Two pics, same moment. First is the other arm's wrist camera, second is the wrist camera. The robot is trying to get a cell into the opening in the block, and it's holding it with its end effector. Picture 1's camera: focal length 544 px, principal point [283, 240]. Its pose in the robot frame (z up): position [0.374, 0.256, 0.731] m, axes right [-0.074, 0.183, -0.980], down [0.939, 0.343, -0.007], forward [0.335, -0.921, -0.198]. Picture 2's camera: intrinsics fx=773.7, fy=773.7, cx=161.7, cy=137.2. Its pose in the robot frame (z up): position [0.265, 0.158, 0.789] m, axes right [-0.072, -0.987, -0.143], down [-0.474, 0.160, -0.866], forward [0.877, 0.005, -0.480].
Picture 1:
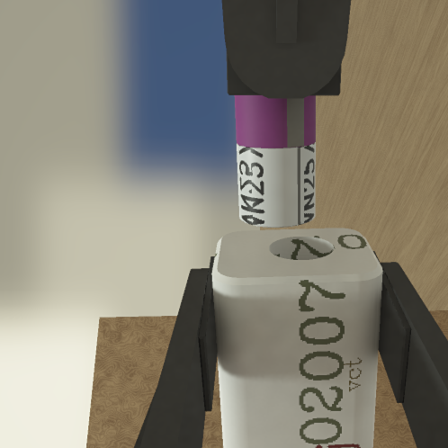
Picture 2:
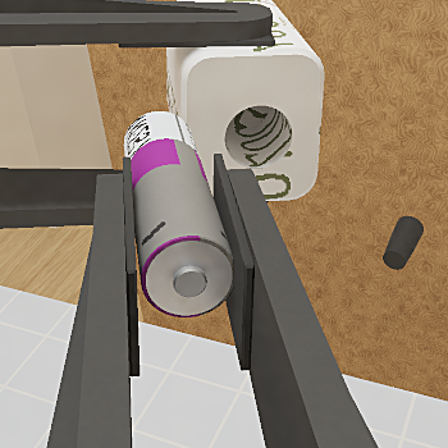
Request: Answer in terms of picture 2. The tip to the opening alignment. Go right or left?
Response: right
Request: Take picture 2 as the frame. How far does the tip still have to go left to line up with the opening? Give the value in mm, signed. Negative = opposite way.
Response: -21
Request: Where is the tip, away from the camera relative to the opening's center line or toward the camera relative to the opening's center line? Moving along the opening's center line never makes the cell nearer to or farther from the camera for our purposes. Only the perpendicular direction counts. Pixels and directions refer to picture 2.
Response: toward
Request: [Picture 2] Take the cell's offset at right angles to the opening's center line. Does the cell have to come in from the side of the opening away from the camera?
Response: No
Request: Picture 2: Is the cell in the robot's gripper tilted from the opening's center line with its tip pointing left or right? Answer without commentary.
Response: left
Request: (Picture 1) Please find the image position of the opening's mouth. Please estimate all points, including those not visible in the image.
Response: [301, 247]
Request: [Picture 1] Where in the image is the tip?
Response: [277, 217]
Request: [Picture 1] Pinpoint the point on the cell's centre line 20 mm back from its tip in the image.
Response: [275, 109]
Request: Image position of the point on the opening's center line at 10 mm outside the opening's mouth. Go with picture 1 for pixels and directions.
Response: [301, 207]
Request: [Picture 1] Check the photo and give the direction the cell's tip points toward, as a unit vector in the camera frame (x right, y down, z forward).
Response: [0.01, 0.95, 0.32]
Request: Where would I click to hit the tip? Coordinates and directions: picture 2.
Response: [158, 142]
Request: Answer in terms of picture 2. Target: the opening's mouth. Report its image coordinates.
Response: [258, 137]
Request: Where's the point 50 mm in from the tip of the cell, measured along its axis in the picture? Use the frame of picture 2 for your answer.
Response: [189, 279]
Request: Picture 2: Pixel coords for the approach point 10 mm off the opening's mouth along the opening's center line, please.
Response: [266, 155]
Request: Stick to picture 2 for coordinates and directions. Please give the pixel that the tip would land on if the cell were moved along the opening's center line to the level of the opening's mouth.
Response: [154, 115]
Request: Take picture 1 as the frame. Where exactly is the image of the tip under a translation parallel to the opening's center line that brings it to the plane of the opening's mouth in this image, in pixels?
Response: [278, 291]
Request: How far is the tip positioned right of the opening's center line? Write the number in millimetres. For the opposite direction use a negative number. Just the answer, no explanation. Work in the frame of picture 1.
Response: -5
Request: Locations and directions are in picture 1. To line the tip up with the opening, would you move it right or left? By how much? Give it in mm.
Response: right, 5 mm
